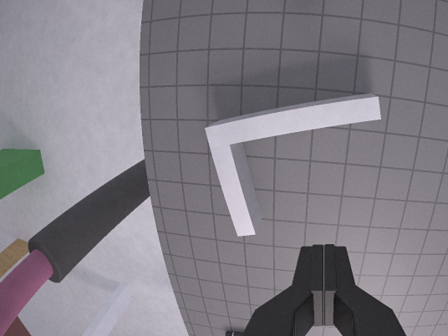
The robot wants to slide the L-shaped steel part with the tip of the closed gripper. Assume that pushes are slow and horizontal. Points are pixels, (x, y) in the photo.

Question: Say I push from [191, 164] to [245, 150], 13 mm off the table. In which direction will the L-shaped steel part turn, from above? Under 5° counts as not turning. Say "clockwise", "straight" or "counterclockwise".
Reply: straight
